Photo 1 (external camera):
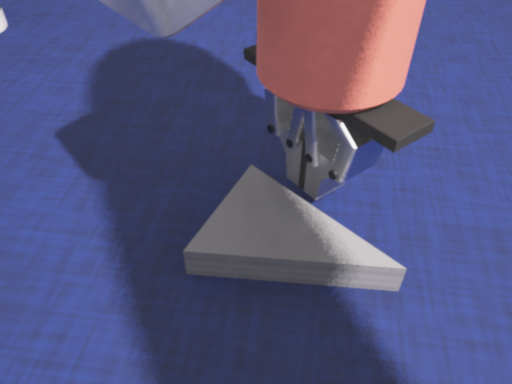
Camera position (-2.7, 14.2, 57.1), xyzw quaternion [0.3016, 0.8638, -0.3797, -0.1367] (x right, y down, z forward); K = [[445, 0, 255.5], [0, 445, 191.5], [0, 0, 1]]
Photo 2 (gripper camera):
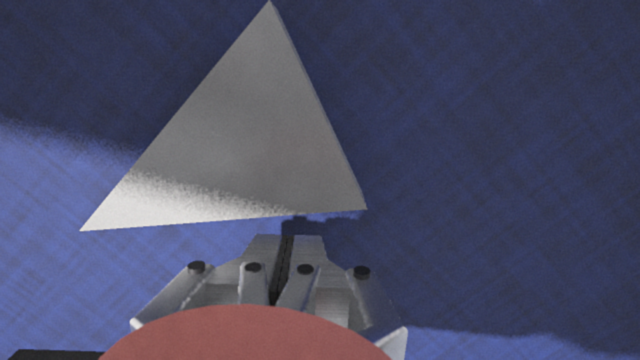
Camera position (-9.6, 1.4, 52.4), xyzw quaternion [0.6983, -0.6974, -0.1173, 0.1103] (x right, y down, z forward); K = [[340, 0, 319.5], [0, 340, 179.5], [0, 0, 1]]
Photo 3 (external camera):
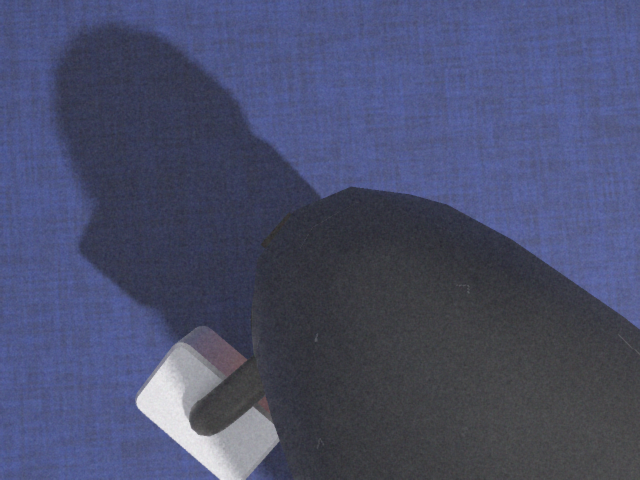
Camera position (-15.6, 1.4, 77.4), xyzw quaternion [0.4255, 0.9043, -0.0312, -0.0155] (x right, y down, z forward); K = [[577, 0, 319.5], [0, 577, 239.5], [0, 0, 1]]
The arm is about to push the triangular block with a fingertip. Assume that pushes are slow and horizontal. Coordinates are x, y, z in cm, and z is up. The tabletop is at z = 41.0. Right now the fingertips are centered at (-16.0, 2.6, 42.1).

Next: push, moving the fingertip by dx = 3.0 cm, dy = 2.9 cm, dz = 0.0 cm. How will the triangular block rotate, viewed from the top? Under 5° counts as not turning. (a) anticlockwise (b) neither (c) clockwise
c

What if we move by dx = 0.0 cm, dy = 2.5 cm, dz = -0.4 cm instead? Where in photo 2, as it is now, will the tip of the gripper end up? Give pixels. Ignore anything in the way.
(221, 255)
